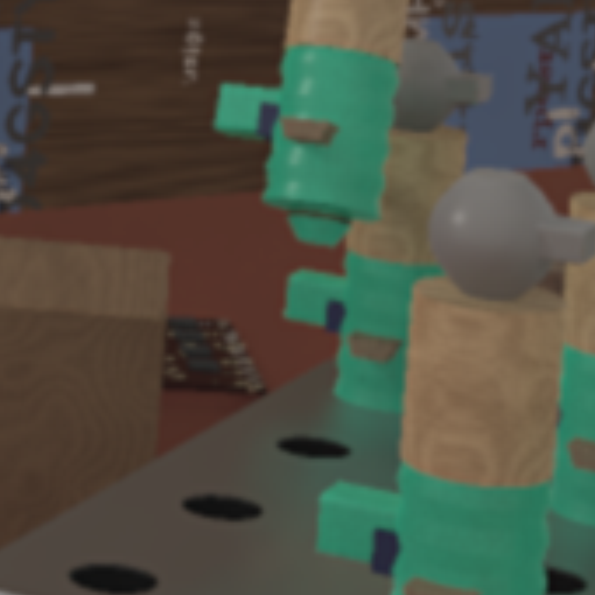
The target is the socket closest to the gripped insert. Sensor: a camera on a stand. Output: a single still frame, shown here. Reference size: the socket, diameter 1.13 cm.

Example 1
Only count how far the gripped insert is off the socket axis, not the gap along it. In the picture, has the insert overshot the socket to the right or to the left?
It has overshot to the left.
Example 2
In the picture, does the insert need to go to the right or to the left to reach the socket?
It needs to go to the right.
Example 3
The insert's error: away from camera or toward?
Away from the camera.
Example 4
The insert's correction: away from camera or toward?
Toward the camera.
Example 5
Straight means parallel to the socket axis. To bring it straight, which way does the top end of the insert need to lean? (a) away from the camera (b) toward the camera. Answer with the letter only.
b
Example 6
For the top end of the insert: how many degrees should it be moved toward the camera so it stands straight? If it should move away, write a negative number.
+17°
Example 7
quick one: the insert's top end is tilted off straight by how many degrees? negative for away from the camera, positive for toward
-17°
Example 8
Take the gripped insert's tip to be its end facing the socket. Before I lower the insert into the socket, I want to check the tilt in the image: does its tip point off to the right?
No
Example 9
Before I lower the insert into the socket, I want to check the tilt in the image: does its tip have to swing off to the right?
Yes
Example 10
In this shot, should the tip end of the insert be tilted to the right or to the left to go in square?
It should be tilted to the right.
